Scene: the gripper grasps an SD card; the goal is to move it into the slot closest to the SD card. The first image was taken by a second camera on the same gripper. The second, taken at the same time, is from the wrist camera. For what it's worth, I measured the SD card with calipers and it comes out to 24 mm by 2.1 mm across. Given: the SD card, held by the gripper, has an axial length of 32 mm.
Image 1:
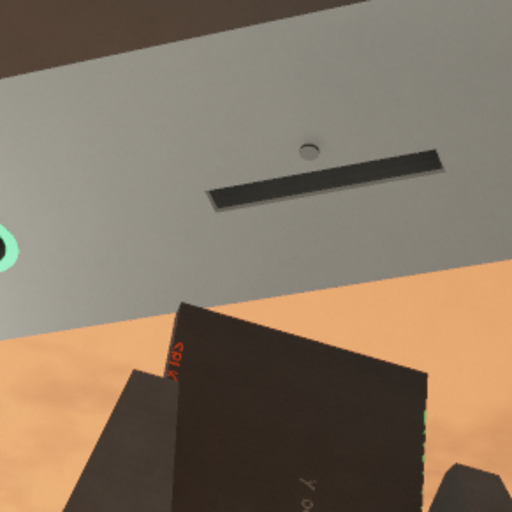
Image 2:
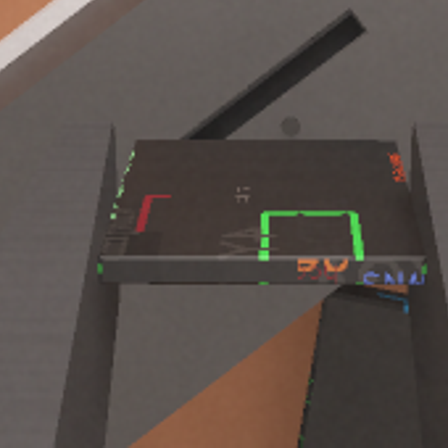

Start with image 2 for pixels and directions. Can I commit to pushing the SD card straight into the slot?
No. Roll the SD card 38 deg counterclockwise, as seen from its back end. Then push it straight in.
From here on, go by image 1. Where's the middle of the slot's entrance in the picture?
(323, 181)
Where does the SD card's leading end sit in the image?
(302, 342)
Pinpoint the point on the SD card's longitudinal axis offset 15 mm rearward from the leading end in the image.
(286, 481)
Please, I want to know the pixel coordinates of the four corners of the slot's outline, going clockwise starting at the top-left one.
(207, 192), (435, 151), (443, 170), (217, 210)
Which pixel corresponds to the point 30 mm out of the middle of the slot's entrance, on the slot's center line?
(293, 421)
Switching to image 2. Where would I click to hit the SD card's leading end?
(266, 150)
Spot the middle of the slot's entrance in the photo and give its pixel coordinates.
(264, 92)
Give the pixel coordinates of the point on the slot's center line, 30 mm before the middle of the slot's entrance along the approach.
(265, 177)
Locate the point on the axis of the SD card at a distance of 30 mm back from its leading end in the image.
(262, 261)
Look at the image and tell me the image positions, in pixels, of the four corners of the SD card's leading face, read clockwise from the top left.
(136, 139), (395, 139), (395, 162), (136, 161)
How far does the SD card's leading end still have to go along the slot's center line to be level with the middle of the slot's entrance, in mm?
21.3 mm
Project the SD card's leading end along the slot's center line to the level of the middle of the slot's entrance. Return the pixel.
(265, 93)
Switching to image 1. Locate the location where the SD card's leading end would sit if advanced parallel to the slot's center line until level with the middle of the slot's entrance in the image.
(323, 180)
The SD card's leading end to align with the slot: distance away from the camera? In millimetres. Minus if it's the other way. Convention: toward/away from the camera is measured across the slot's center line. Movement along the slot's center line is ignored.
0.1
